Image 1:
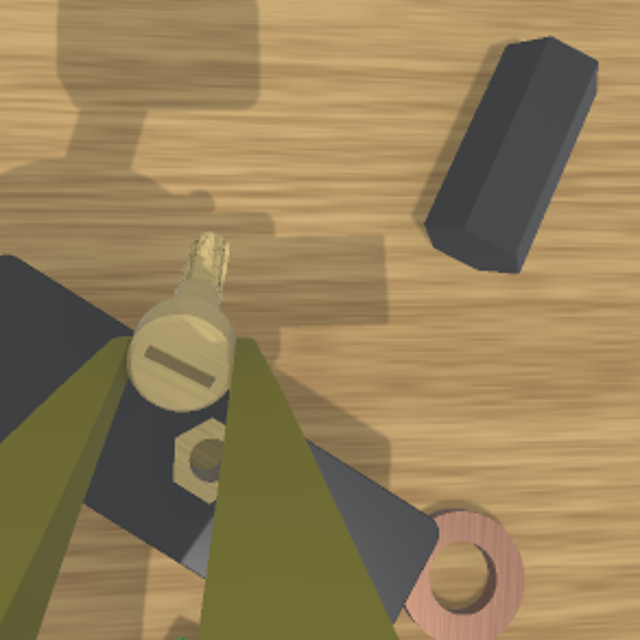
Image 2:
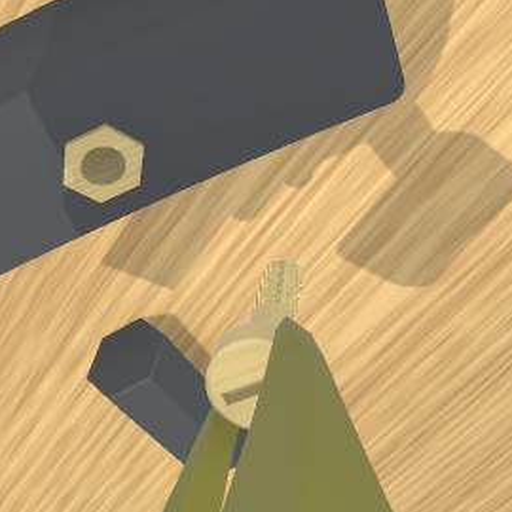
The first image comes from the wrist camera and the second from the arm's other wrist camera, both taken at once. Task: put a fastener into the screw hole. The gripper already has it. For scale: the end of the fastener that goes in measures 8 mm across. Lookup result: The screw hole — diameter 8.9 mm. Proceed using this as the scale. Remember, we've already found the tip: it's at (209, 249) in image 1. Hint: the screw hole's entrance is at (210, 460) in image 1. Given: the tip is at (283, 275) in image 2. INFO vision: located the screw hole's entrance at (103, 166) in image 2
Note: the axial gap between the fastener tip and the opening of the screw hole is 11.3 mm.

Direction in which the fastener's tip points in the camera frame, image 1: [0.00, -0.35, 0.94]
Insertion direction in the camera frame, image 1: [-0.13, 0.16, 0.98]
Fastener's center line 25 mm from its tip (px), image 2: (272, 321)
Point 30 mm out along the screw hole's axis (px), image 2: (115, 268)
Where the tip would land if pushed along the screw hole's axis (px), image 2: (270, 241)
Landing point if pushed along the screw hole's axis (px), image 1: (207, 259)
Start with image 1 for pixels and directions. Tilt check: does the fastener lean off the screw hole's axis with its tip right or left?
Right
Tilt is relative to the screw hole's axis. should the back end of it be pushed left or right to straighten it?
right
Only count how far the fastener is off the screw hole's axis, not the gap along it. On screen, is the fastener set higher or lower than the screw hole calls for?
higher
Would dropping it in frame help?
Yes
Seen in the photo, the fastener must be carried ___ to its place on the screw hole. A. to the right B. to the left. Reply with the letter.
A
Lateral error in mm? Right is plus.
-1 mm
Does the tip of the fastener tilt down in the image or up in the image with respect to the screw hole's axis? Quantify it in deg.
30 deg up
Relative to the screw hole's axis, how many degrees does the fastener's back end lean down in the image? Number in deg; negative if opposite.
+30
